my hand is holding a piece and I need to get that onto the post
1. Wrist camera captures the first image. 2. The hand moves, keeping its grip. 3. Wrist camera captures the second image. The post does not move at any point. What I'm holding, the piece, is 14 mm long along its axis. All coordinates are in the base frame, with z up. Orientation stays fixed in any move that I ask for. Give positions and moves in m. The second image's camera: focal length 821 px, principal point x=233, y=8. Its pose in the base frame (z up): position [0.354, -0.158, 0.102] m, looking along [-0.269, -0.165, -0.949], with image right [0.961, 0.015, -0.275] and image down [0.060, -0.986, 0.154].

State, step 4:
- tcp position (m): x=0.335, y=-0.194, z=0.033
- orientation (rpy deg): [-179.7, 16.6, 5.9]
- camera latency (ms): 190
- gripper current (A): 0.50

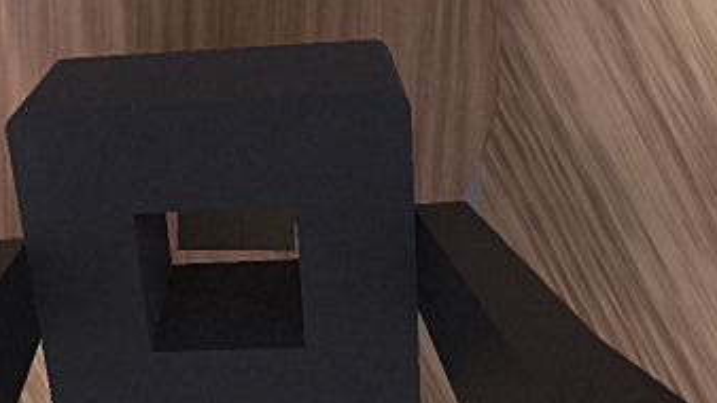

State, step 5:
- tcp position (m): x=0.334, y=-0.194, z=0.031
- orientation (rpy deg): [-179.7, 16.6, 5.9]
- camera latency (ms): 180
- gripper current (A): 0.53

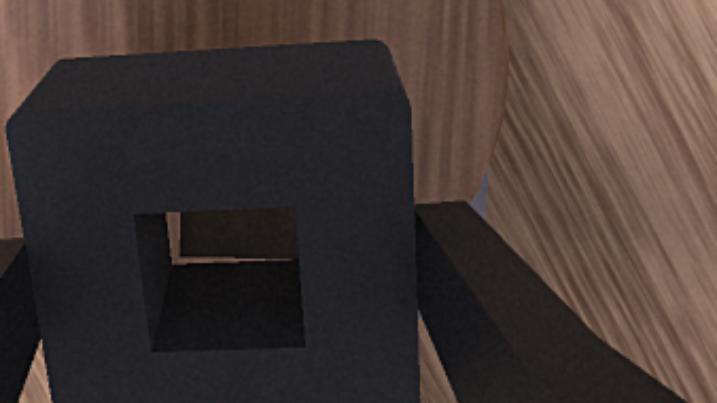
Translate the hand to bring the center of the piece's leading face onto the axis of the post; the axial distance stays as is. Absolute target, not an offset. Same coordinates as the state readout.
x=0.335, y=-0.195, z=0.031
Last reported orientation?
[-179.7, 16.6, 5.9]
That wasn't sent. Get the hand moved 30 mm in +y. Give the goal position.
x=0.334, y=-0.164, z=0.031
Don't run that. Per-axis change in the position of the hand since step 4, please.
x=-0.001, y=0.000, z=-0.002
